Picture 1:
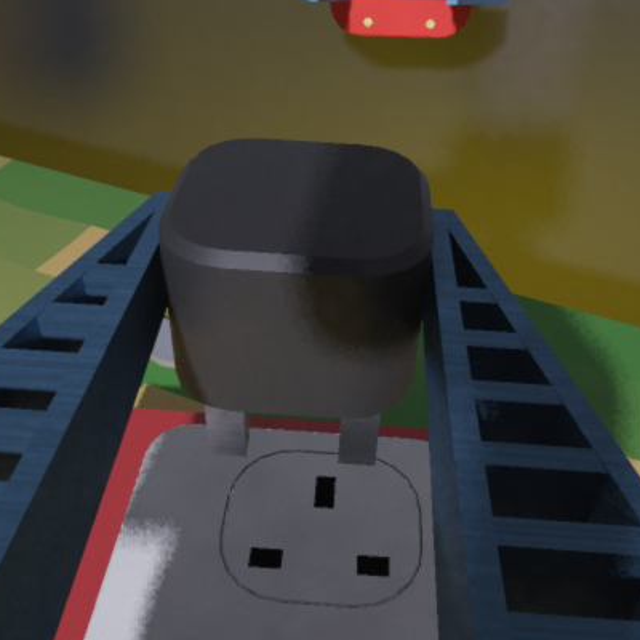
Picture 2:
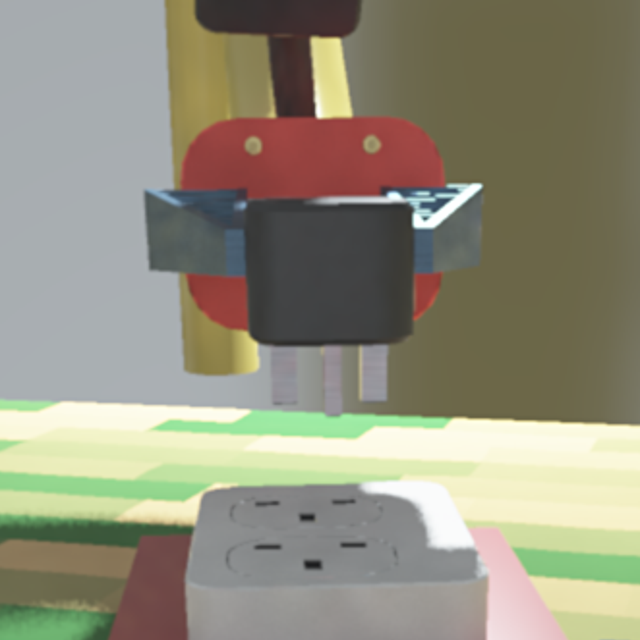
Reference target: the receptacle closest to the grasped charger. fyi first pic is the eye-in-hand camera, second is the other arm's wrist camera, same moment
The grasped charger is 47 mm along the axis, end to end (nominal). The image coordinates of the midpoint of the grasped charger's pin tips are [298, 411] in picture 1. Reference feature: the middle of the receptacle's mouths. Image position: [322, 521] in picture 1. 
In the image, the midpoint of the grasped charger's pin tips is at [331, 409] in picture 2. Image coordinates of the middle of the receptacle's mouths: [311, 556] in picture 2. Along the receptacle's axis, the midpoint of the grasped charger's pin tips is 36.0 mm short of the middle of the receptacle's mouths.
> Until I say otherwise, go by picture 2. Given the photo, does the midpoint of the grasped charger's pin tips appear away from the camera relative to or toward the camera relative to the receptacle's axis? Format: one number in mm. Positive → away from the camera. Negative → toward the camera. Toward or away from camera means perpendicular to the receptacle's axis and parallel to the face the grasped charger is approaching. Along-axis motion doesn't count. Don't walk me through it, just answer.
2.0
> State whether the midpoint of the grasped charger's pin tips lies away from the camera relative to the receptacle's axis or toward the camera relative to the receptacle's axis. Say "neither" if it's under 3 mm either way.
neither
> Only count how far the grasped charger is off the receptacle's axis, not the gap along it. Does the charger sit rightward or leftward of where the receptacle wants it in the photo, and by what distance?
Rightward, 5.4 mm
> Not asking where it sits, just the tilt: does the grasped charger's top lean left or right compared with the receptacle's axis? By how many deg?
0°
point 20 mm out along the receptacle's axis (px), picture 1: [325, 461]
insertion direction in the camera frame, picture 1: [-0.04, 0.80, 0.59]
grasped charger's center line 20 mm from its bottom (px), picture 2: [329, 322]
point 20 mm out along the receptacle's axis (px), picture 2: [310, 477]
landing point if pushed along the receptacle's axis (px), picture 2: [333, 553]
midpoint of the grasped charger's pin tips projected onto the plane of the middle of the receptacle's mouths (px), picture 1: [296, 526]
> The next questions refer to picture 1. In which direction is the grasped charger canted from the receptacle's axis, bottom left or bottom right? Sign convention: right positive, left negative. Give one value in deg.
0
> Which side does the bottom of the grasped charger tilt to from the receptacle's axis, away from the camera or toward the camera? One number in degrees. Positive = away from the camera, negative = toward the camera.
0
